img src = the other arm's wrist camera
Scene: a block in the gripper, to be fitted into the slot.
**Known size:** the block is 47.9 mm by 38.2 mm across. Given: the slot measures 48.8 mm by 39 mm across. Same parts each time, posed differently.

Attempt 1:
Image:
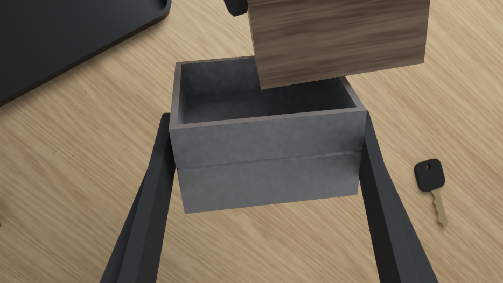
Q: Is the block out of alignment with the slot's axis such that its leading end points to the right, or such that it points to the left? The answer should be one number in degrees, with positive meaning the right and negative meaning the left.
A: 5
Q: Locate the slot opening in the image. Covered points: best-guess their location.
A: (259, 83)

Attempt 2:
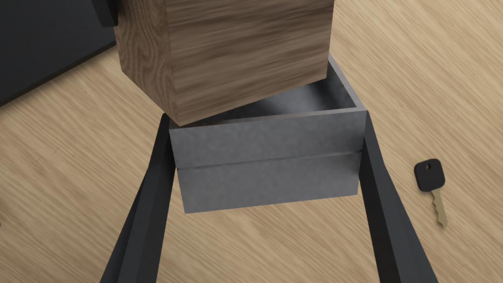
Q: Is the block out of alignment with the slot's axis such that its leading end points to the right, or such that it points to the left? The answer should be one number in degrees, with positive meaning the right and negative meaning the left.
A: -3
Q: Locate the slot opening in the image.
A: (259, 83)

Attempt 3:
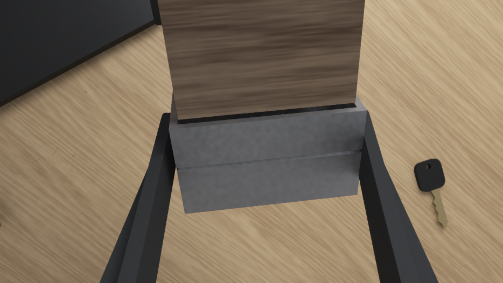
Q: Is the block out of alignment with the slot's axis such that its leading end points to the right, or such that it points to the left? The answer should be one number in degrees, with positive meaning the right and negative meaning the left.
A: 0
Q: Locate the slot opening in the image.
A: (259, 83)

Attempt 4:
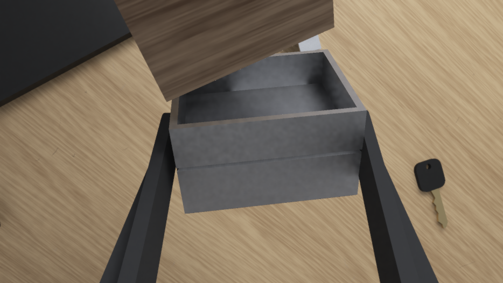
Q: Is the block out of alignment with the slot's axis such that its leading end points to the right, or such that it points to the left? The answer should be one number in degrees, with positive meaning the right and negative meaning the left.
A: 9
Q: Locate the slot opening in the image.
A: (259, 83)

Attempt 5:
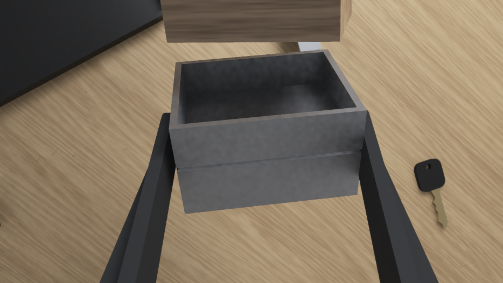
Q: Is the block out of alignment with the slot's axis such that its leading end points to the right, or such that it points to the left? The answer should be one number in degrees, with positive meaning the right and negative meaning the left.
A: 1
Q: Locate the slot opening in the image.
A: (259, 83)

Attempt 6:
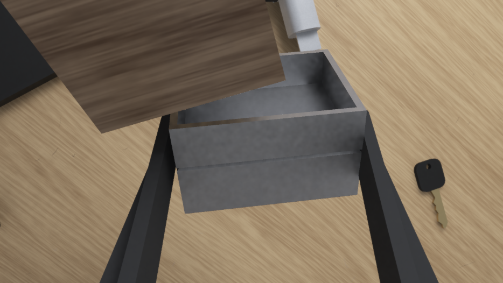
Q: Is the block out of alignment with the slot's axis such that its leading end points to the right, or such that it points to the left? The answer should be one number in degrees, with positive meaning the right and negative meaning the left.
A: 13
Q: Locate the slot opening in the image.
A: (259, 83)

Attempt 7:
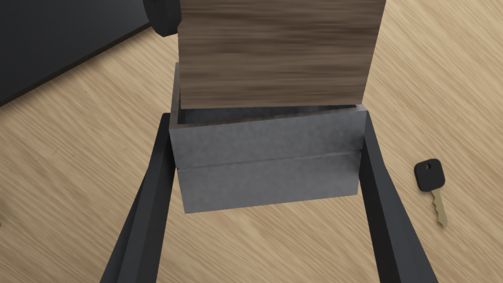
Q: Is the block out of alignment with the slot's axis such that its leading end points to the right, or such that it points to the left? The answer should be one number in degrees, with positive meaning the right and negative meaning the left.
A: -6
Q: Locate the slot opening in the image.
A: (259, 83)

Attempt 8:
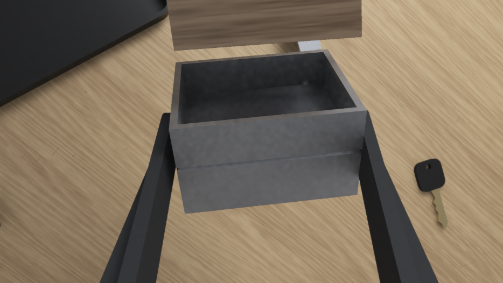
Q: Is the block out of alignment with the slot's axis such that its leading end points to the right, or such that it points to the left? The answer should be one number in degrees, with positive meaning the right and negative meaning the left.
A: 3
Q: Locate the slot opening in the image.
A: (259, 83)
